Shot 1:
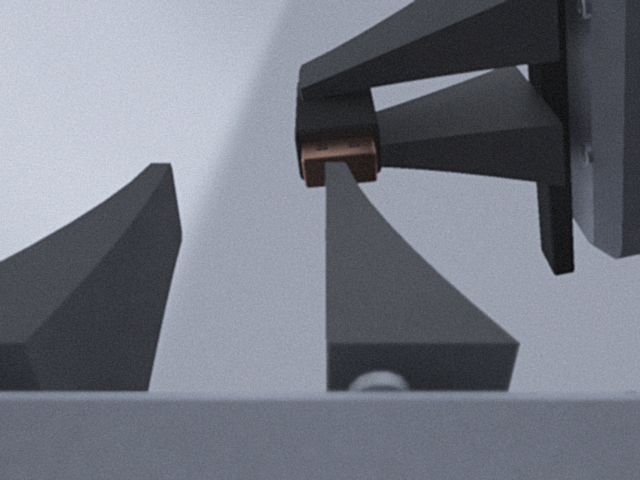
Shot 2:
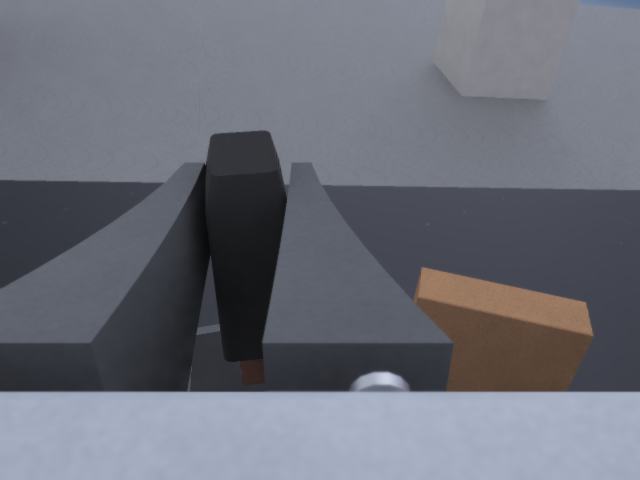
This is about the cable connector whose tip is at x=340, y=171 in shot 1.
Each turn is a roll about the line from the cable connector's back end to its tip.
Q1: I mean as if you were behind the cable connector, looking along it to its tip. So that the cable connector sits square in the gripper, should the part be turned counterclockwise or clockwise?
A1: clockwise
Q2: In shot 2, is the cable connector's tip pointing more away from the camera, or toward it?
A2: away
